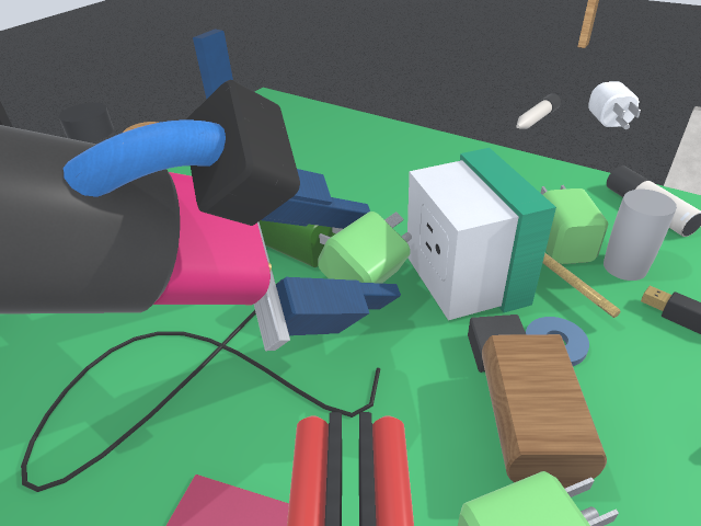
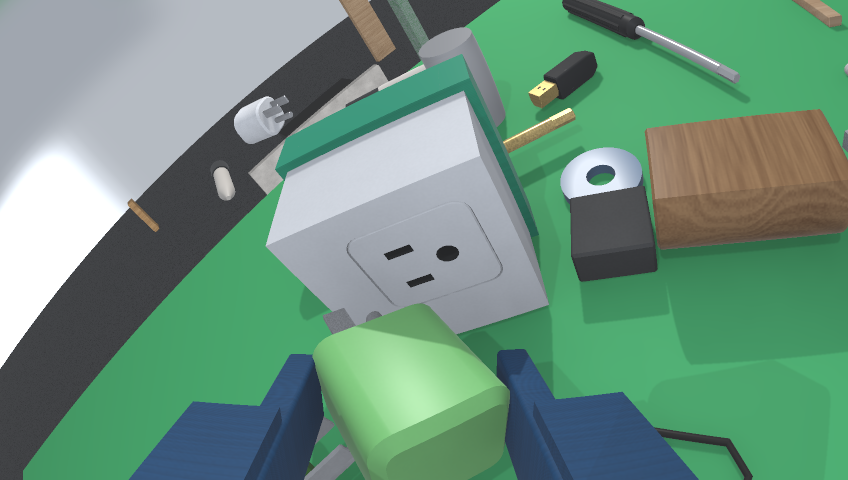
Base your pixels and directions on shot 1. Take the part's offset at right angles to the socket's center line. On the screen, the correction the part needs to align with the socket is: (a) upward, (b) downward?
(b) downward
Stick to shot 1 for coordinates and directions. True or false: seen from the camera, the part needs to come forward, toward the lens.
True
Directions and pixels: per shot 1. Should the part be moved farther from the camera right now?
No
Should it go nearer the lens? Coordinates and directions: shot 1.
Yes
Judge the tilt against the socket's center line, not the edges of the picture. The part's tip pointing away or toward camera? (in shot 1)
away
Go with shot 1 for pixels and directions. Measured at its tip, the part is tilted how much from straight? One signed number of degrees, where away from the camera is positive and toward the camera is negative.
+25°
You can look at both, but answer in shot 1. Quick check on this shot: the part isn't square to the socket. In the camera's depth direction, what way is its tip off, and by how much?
Away from the camera, 25°
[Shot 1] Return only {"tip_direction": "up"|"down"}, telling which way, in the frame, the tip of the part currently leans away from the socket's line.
{"tip_direction": "up"}
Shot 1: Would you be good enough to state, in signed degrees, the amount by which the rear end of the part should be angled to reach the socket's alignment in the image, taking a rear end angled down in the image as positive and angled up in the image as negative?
-18°
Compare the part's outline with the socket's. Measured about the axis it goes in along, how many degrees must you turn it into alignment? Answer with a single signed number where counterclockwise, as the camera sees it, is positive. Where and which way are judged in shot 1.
+26 degrees
